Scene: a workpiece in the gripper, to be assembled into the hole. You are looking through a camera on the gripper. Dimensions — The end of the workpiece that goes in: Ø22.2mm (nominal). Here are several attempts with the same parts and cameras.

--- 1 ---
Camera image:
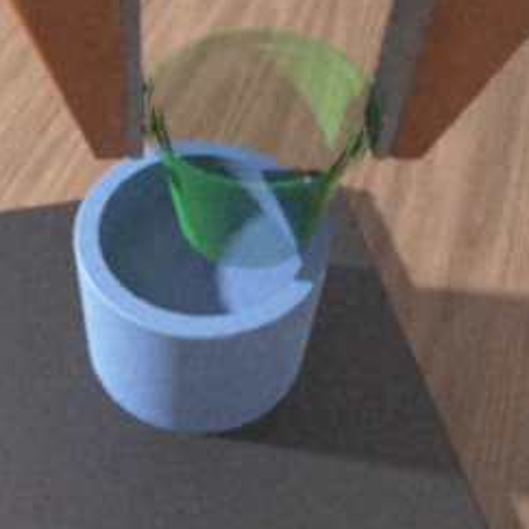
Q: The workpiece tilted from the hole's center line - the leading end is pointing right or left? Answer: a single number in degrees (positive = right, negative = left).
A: 1

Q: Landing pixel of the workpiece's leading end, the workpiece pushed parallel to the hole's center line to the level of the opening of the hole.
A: (247, 217)

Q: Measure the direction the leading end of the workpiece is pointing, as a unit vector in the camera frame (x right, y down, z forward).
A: [0.02, 0.58, 0.82]

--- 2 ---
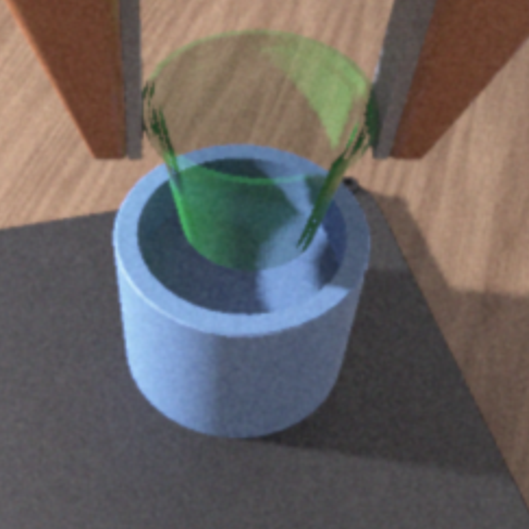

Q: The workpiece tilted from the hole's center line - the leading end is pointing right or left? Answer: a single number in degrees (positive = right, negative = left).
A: 0

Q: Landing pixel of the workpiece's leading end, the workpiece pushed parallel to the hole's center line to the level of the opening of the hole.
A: (249, 220)

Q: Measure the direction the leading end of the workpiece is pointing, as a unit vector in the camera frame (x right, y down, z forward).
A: [0.03, 0.60, 0.80]

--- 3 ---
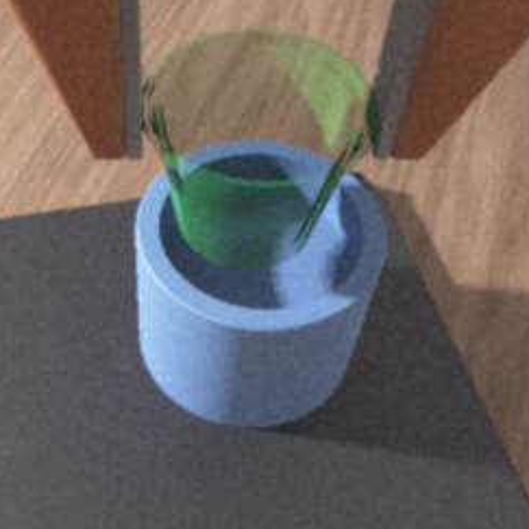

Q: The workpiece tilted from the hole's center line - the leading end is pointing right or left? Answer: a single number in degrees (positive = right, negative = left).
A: 0

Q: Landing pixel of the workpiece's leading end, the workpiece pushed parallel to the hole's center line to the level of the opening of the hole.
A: (244, 225)

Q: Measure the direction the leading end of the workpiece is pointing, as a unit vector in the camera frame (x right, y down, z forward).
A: [0.00, 0.59, 0.81]

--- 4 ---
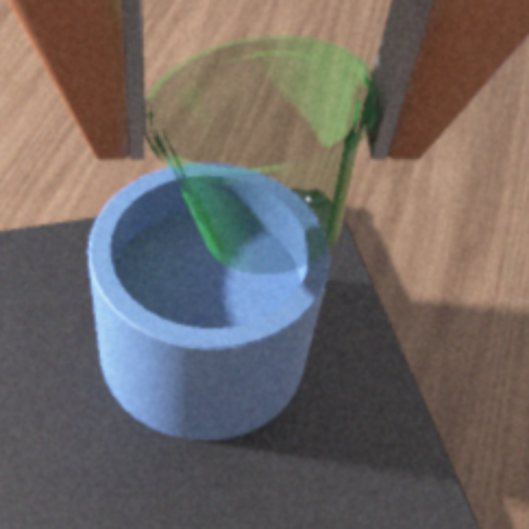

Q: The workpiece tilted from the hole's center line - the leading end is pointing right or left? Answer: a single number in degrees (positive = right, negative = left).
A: 11

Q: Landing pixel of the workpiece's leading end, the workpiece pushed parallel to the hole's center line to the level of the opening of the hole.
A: (266, 258)

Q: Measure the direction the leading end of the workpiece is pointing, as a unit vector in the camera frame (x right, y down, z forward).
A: [0.18, 0.67, 0.72]

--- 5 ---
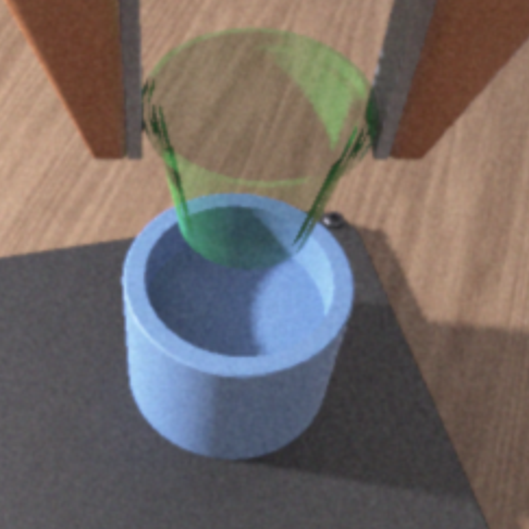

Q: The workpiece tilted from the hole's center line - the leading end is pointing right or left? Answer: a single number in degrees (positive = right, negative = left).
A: 0

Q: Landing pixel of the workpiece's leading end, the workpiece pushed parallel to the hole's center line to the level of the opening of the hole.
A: (238, 276)

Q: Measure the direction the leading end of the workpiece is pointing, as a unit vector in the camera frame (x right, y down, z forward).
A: [0.00, 0.59, 0.81]

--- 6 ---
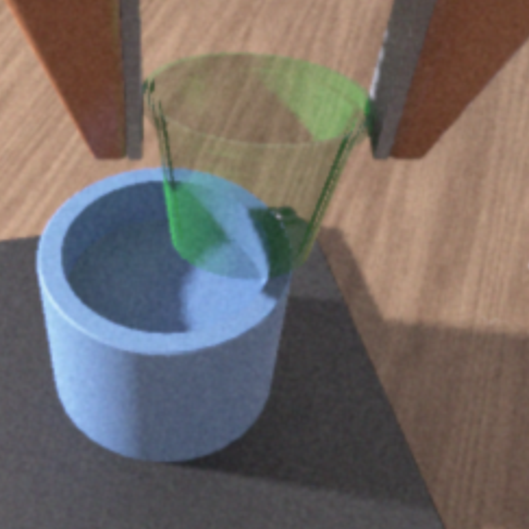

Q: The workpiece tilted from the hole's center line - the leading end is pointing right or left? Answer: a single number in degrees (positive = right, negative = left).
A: -1

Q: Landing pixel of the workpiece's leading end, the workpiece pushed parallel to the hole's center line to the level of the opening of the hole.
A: (239, 253)

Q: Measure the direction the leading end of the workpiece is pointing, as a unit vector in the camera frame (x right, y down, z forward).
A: [-0.05, 0.80, 0.60]

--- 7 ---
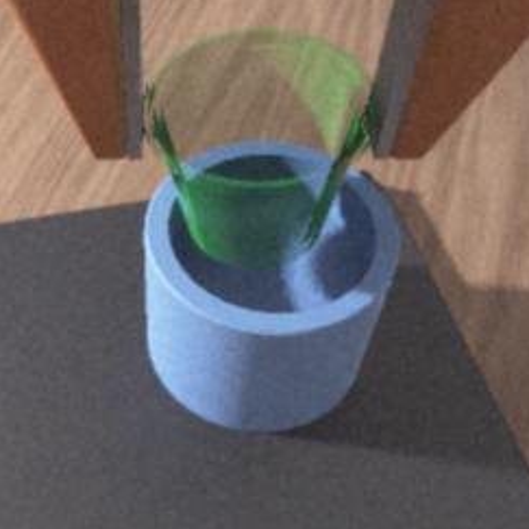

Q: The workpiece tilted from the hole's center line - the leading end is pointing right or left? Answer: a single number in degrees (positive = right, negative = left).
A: 4

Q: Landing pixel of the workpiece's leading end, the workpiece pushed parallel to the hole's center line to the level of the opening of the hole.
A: (254, 220)

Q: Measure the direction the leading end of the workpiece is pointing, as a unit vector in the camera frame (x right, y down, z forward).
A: [0.07, 0.58, 0.81]

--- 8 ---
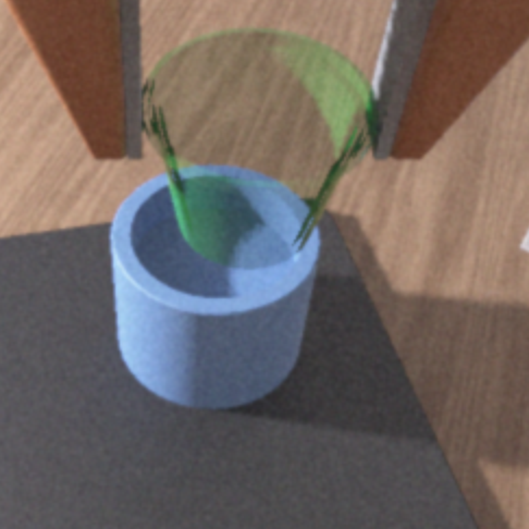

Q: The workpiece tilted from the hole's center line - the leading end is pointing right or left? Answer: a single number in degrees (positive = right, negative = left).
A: -1

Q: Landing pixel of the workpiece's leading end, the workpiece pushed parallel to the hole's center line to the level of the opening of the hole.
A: (236, 302)

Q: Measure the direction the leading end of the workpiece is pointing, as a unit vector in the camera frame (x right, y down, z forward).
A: [0.00, 0.59, 0.81]
